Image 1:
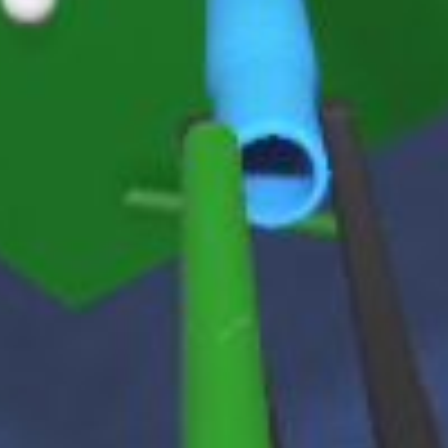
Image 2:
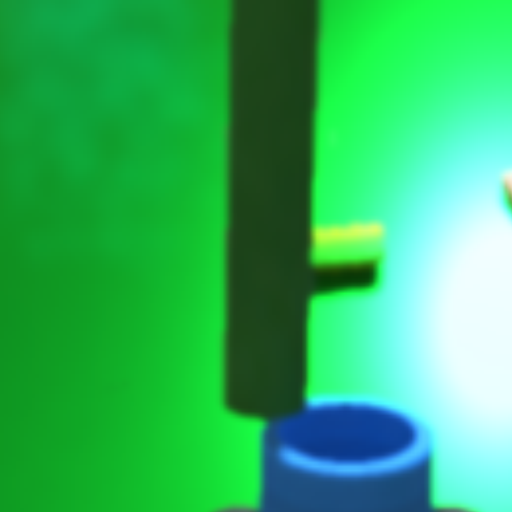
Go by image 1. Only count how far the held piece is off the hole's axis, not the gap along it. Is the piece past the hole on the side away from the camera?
No
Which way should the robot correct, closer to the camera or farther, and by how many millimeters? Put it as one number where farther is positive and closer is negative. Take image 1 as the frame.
+5.8 mm
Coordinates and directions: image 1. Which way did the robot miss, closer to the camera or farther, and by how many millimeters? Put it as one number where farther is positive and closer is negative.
-5.8 mm
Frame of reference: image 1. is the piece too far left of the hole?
yes
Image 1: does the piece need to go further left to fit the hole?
no
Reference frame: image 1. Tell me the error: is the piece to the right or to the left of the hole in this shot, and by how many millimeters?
To the left, 9.8 millimeters
